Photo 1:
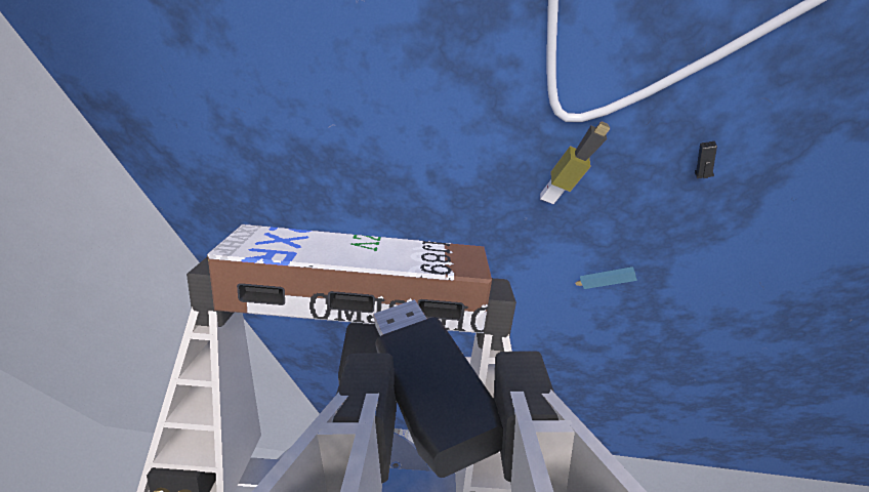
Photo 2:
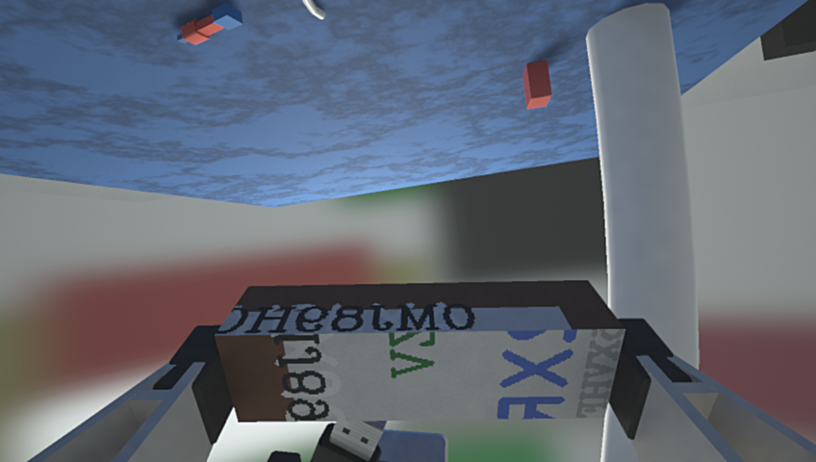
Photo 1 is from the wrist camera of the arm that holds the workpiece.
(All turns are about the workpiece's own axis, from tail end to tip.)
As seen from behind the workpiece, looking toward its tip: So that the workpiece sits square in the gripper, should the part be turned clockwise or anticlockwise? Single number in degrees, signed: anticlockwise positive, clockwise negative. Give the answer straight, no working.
-7
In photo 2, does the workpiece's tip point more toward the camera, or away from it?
toward
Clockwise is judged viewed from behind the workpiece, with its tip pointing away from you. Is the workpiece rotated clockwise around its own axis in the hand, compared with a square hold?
no
